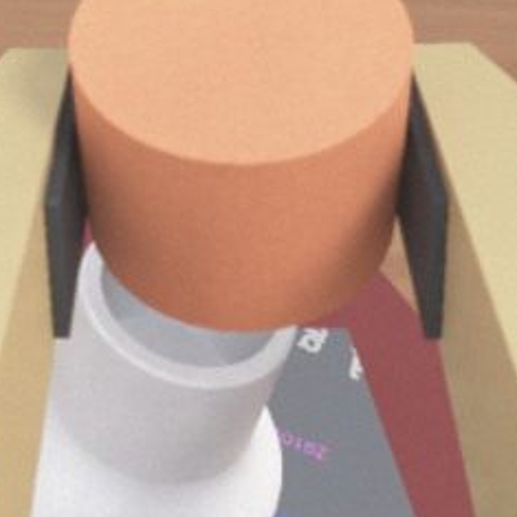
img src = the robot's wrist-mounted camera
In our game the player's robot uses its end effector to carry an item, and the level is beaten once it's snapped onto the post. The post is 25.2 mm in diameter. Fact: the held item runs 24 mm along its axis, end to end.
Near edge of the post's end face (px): [160, 370]
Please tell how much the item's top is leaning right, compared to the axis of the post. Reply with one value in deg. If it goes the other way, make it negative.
-13
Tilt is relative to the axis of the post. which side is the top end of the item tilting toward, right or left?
left
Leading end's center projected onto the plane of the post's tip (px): [193, 329]
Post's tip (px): [190, 291]
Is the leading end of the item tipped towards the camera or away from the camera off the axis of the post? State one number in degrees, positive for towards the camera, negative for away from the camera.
-10
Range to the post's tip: 16.0 cm
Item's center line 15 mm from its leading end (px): [239, 101]
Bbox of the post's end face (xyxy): [85, 212, 293, 380]
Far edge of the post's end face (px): [216, 222]
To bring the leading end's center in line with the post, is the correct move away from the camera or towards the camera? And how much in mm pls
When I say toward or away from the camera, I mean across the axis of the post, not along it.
5.0 mm away
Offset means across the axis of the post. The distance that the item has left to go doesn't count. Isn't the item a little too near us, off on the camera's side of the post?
Yes
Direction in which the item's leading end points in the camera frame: [0.06, 0.77, 0.63]
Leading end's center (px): [240, 204]
